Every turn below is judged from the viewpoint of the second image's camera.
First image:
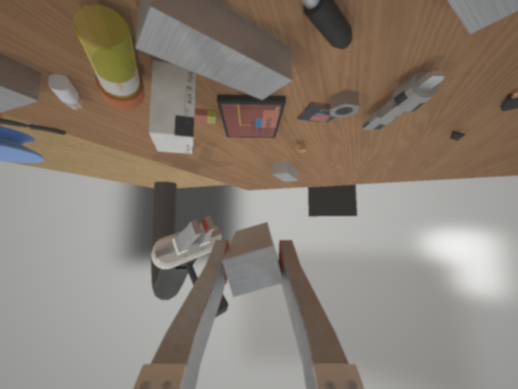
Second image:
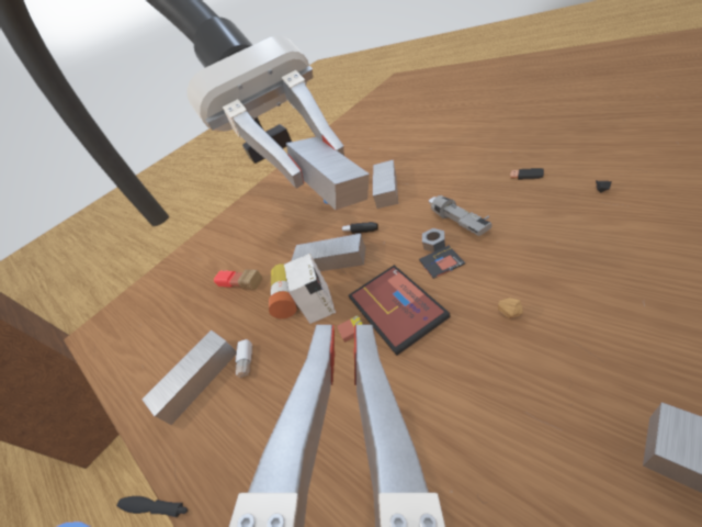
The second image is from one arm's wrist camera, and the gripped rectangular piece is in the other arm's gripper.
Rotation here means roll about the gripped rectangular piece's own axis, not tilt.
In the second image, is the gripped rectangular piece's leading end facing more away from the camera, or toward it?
Toward
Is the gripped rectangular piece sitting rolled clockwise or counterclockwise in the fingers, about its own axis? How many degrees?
Clockwise, 16.4 degrees
